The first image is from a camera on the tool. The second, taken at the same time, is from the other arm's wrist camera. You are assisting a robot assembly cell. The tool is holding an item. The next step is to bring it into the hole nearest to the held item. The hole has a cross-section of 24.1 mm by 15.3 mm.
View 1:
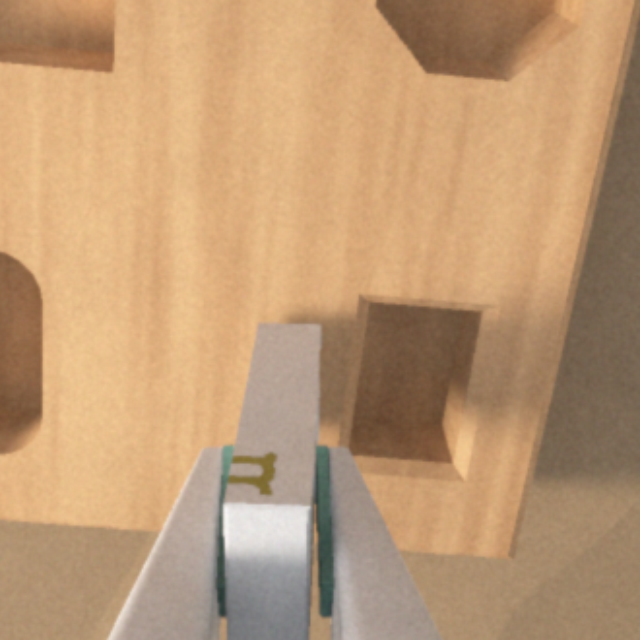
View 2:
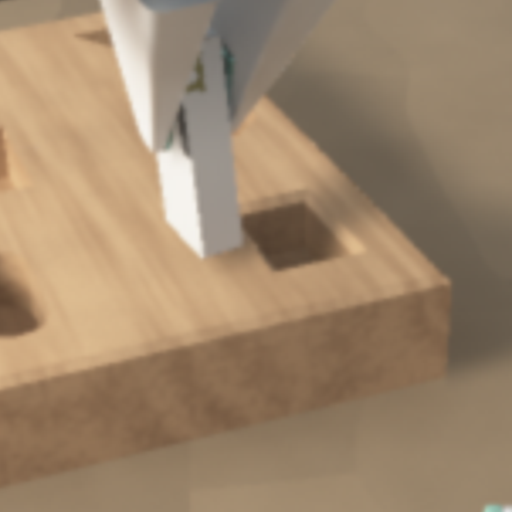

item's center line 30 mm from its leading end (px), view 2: (186, 90)
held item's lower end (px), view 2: (204, 234)
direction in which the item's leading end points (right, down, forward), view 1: [0.06, -0.40, 0.91]

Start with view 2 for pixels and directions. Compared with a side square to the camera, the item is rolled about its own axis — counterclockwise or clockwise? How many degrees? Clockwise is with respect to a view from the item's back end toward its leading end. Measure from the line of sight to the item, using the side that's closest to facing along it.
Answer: counterclockwise, 21 deg

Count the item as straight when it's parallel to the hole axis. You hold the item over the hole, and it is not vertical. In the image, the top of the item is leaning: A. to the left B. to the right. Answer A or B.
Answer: A

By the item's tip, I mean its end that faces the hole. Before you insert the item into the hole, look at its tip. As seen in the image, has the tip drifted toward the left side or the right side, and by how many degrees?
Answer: The right side, 4 degrees

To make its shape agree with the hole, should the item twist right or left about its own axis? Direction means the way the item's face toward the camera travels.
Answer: left

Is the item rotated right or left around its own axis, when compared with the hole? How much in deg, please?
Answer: right, 5 deg
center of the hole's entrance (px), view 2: (292, 228)

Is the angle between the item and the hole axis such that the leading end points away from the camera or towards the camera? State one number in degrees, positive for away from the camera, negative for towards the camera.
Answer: 1
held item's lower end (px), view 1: (289, 380)
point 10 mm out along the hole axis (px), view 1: (424, 428)
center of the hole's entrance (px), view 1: (414, 391)
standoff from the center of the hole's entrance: 2 mm
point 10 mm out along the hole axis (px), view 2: (291, 182)
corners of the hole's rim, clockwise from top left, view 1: (370, 307), (485, 316), (455, 470), (348, 461)

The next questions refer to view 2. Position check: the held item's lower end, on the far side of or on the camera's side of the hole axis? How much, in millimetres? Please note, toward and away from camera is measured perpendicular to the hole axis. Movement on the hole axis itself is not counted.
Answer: camera's side, 5 mm

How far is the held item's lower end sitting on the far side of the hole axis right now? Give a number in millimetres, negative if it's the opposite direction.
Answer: -5
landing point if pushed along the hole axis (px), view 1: (289, 372)
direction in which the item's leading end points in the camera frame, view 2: [0.15, 0.81, 0.56]
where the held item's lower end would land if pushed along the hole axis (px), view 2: (204, 243)
